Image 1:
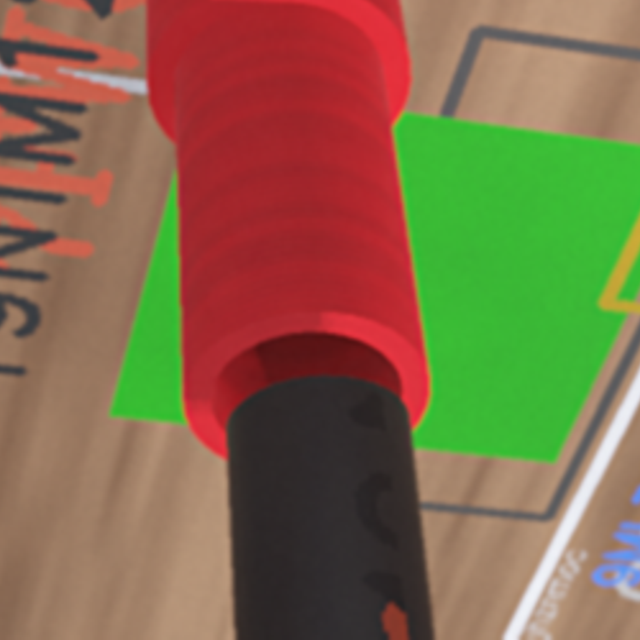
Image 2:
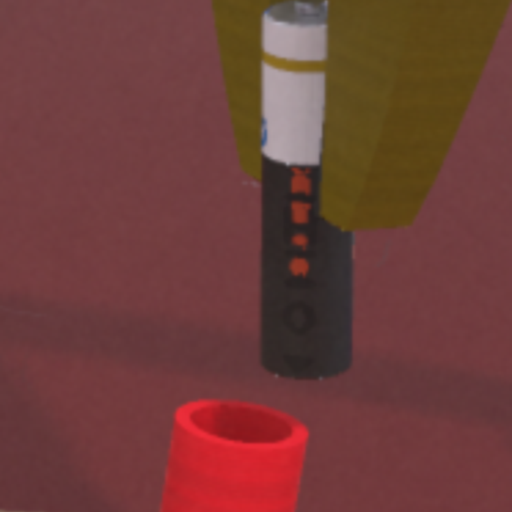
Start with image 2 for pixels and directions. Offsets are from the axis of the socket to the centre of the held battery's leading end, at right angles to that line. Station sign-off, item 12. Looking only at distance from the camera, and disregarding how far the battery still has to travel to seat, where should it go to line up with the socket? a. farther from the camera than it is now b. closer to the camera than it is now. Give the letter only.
b
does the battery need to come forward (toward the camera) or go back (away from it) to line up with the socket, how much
forward, 3 mm
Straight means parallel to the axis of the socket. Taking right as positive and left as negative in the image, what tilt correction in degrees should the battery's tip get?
-8°
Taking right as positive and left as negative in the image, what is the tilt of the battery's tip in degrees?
8°
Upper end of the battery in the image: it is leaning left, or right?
left
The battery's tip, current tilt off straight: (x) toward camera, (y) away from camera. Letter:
y
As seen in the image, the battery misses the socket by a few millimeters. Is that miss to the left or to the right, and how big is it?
To the right, 6 mm
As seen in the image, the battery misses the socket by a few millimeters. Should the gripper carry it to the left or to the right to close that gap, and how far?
To the left, 6 mm
